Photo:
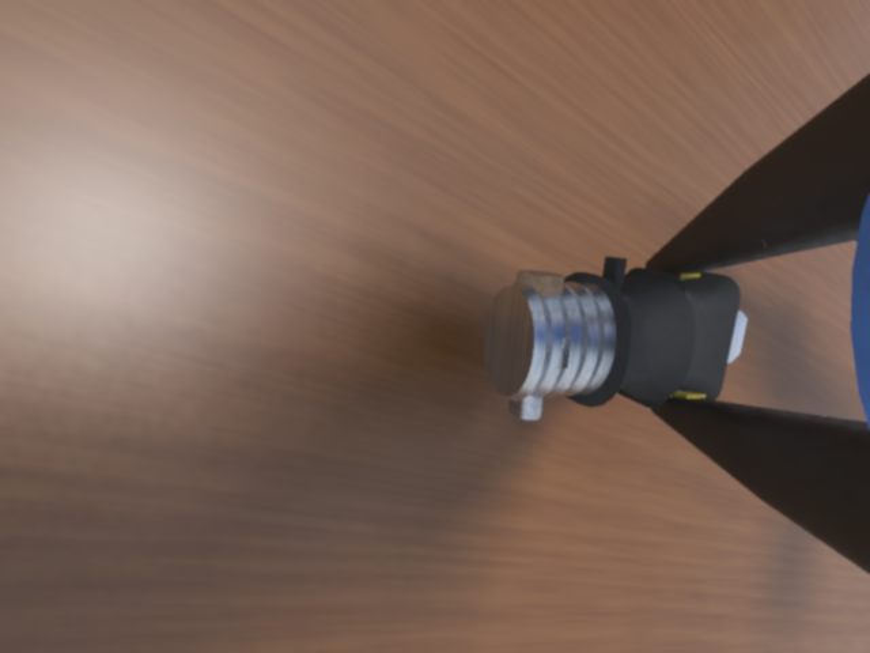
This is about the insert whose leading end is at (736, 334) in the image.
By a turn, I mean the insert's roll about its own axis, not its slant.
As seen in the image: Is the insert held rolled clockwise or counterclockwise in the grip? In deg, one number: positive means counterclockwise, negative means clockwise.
-16
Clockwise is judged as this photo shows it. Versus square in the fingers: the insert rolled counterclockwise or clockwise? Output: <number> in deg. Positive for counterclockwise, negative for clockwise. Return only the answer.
-16
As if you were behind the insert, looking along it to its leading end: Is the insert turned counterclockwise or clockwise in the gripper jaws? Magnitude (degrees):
16 degrees clockwise
